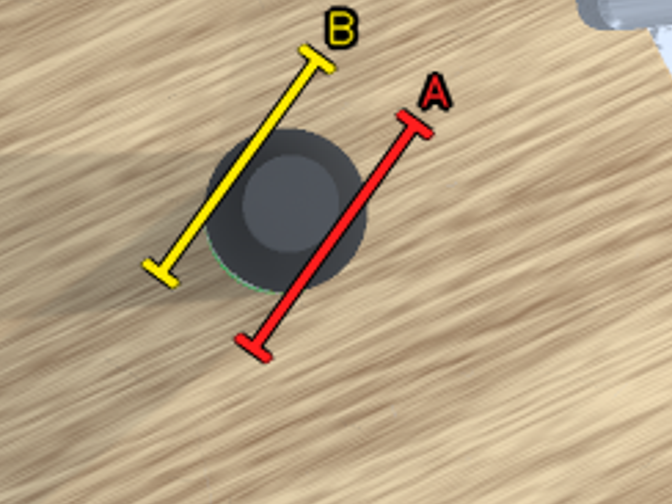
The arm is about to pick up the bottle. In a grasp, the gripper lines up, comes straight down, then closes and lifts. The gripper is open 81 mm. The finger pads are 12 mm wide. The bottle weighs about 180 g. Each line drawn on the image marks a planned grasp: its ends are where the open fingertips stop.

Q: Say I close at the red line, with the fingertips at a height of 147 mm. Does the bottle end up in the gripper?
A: No
